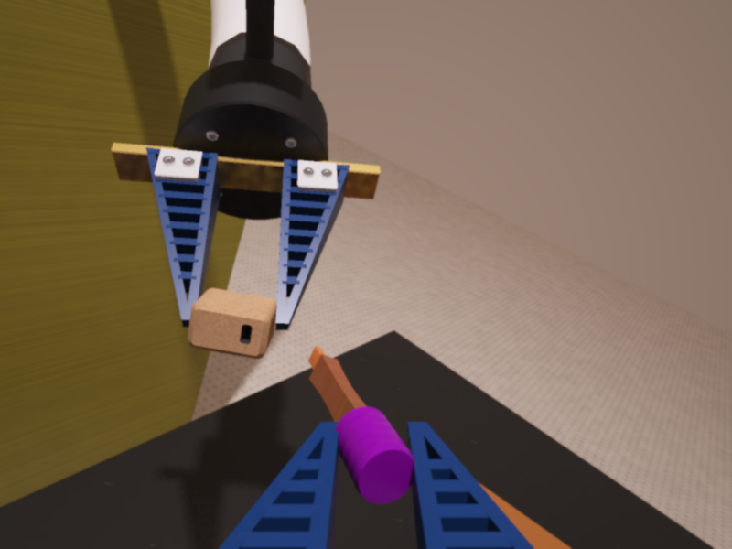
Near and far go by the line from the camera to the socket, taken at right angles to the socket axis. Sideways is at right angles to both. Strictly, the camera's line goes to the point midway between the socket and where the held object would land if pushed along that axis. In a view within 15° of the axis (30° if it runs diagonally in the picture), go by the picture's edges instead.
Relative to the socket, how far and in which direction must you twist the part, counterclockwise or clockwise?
Twist it 16° counterclockwise.
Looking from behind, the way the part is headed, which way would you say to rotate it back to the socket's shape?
Counterclockwise.
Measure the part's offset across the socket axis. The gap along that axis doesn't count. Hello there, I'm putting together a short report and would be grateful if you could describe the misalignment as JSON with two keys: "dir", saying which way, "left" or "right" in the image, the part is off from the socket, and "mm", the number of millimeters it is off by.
{"dir": "right", "mm": 24.1}
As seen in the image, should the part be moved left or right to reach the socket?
Left
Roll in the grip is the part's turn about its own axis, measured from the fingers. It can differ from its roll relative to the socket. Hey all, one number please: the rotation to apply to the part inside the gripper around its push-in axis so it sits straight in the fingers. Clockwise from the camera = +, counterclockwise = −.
-28°
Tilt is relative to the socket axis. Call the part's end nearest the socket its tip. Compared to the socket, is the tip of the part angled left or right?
Left.
